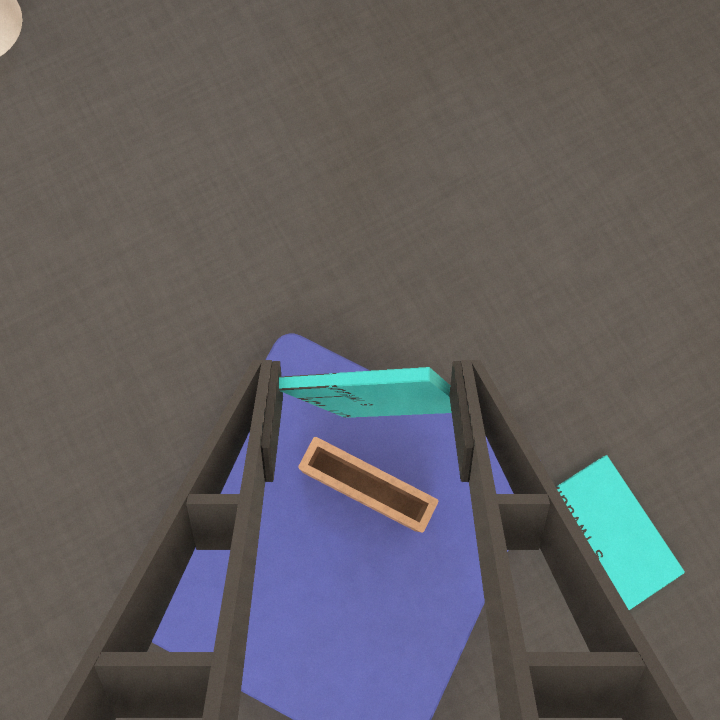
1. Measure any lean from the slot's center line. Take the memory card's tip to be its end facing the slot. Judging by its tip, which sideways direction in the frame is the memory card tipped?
Right

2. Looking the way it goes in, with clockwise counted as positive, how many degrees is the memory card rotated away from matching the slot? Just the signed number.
-27

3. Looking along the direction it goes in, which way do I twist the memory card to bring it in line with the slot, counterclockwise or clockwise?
Twist it 27° clockwise.

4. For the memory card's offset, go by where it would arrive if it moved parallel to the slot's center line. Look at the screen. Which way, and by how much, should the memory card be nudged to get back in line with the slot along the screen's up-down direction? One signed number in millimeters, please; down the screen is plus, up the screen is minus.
+12.9 mm

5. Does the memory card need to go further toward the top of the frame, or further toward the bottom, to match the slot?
Further toward the bottom

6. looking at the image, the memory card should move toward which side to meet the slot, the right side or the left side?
the left side

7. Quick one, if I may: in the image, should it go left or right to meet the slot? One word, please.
left
